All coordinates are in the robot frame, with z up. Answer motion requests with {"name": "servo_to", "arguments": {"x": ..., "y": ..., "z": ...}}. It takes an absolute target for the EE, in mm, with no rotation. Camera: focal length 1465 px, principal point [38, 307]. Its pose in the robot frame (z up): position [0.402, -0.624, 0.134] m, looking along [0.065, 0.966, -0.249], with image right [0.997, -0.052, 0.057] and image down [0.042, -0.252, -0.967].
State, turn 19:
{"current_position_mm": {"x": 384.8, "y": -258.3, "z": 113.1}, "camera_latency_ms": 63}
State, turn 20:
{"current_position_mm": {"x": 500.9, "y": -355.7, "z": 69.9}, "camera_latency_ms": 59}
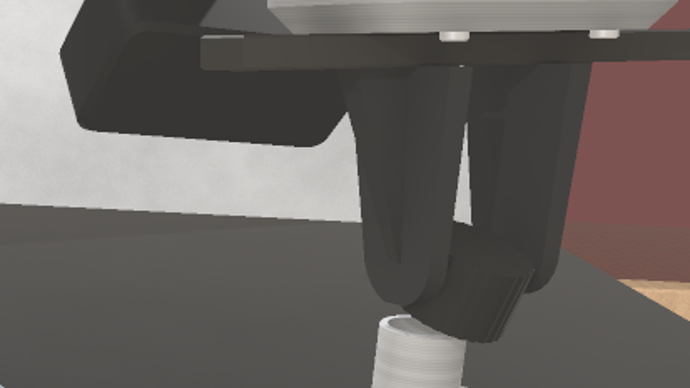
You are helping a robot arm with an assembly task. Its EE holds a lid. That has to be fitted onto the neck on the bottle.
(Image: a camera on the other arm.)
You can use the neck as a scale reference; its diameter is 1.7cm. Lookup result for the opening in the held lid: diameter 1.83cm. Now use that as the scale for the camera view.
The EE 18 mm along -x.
{"name": "servo_to", "arguments": {"x": 482.9, "y": -355.7, "z": 69.9}}
